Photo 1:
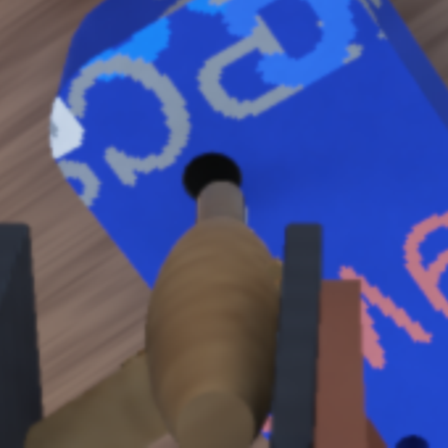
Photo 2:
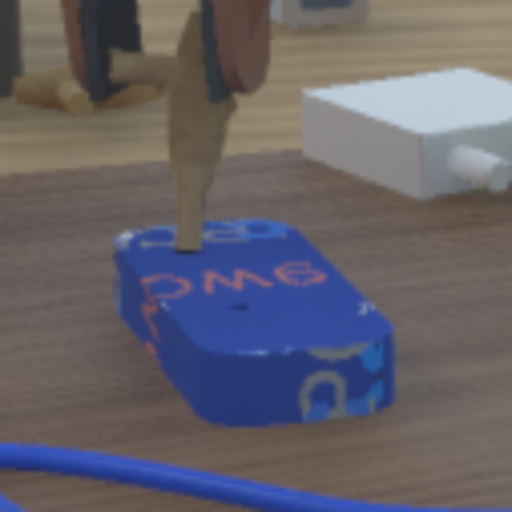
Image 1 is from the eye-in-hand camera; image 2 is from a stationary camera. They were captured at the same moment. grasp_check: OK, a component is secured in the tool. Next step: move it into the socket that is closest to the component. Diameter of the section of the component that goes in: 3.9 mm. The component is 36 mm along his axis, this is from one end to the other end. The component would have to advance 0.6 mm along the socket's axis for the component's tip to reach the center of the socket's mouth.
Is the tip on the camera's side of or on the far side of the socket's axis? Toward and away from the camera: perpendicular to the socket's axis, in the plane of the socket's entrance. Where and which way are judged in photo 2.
camera's side
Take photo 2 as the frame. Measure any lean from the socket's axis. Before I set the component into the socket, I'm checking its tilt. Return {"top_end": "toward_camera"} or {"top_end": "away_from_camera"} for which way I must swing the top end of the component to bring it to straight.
{"top_end": "toward_camera"}
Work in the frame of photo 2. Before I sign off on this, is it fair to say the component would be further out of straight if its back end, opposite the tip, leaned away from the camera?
Yes
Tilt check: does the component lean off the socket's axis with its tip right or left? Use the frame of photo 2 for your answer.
left
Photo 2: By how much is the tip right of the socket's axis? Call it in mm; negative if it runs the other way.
0.0
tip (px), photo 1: (221, 204)
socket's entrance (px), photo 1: (212, 178)
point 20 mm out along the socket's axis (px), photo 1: (202, 348)
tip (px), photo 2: (188, 249)
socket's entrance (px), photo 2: (188, 249)
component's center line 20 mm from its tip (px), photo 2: (197, 118)
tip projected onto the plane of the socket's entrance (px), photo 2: (188, 253)
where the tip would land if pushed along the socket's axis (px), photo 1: (221, 200)
